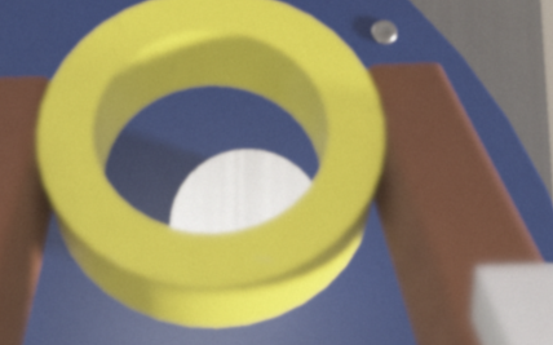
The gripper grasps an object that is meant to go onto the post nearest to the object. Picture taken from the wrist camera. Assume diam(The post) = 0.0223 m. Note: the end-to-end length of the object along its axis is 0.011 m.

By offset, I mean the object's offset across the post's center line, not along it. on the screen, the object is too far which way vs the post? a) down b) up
b
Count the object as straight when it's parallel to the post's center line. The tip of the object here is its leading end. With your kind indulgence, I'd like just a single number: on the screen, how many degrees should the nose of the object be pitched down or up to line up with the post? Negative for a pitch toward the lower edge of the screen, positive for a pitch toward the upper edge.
+20°
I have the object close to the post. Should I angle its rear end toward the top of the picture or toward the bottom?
Bottom
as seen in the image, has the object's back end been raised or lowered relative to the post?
it's been raised.
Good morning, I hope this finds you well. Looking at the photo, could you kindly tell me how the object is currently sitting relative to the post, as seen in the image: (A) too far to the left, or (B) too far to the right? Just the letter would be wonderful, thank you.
A
